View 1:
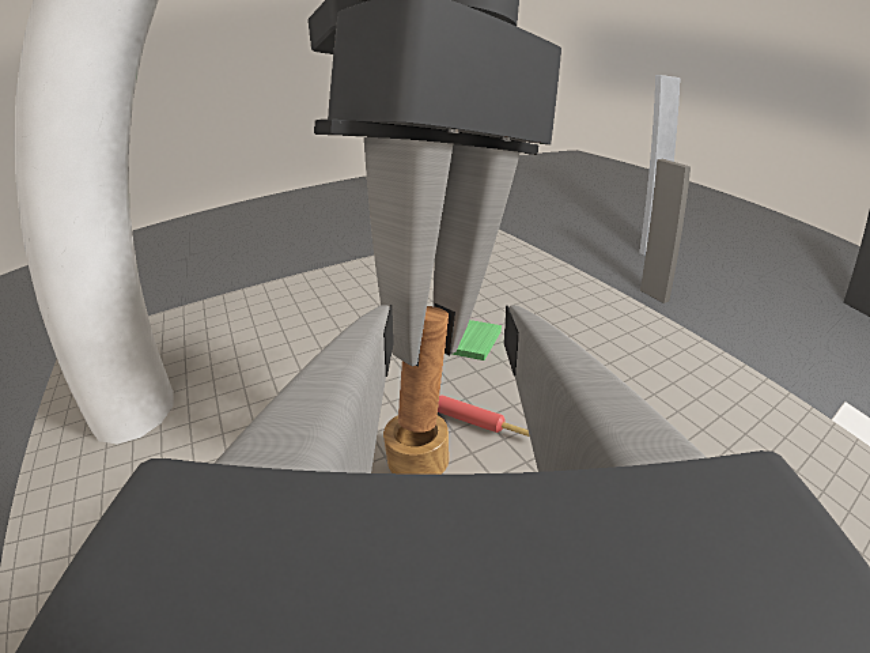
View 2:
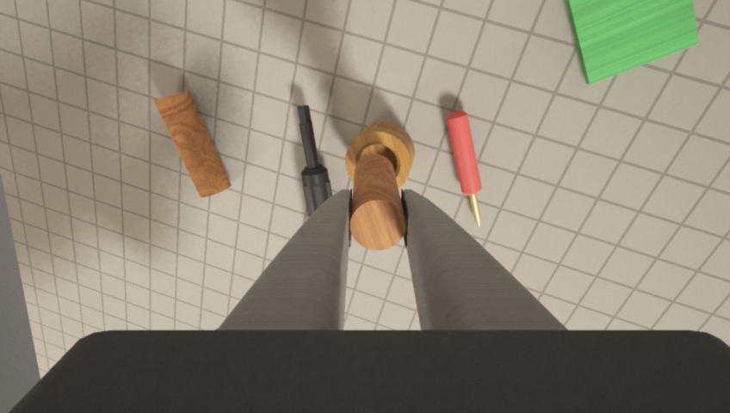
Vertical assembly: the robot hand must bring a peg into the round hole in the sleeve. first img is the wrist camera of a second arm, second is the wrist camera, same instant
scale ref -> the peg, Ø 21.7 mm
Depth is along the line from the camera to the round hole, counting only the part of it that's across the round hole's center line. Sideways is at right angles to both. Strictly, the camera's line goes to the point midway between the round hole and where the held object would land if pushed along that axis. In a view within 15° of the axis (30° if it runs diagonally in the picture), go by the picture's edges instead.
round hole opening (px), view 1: (415, 431)
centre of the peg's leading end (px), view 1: (417, 421)
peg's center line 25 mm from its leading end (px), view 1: (420, 382)
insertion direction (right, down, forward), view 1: [0.04, 0.86, 0.51]
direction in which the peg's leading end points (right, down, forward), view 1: [-0.09, 0.92, 0.37]
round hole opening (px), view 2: (377, 164)
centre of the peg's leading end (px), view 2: (374, 173)
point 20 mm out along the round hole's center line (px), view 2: (370, 176)
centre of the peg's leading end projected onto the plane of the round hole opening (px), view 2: (377, 168)
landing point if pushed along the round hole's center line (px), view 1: (418, 433)
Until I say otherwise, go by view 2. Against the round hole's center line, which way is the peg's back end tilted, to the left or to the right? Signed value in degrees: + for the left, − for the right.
-10
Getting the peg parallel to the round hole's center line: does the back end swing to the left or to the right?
left
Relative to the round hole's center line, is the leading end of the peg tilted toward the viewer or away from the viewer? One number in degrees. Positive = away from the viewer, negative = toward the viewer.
+7
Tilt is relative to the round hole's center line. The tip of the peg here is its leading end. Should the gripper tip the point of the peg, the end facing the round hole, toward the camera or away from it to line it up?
Toward the camera
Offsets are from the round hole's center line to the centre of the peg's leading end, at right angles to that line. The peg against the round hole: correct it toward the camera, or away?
toward the camera
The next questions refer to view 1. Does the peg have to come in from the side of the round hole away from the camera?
No
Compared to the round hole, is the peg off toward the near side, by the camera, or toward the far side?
Toward the near side, 1.9 mm.
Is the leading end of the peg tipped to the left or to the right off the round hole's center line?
left
